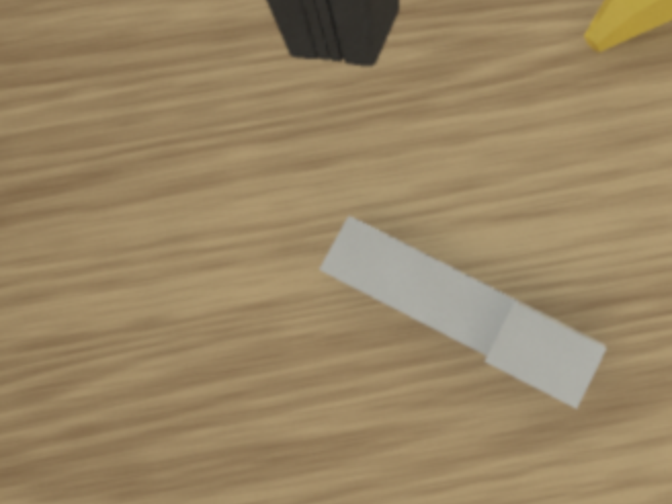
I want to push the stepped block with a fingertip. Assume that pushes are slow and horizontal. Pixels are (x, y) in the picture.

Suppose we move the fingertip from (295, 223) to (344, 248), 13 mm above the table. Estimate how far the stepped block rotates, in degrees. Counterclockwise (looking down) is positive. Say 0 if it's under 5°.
0
